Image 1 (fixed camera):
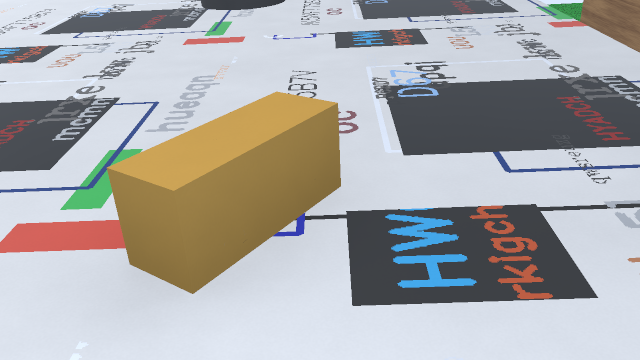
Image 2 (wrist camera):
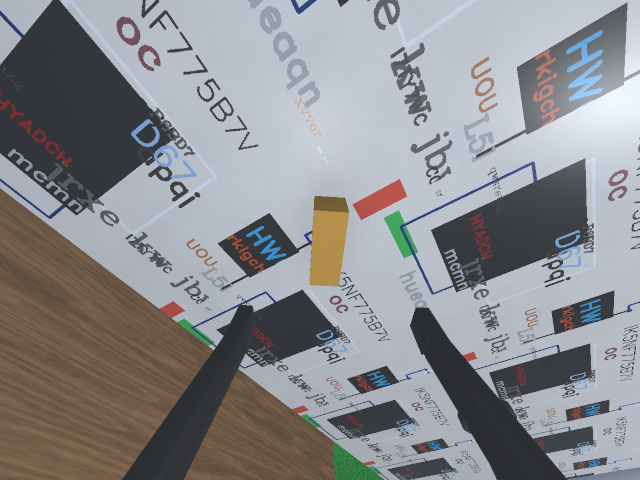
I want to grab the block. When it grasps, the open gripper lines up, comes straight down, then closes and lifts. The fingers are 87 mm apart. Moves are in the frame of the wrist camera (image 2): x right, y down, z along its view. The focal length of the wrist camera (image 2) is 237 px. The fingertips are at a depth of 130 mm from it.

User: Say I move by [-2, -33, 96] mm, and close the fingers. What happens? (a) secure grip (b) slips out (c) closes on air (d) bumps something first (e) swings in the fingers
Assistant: a

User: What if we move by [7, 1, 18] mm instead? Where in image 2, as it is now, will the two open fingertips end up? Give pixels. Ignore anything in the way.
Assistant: [272, 307] and [411, 309]

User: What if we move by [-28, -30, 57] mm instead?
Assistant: [238, 253] and [348, 255]

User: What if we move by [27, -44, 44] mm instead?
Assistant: [307, 235] and [425, 237]
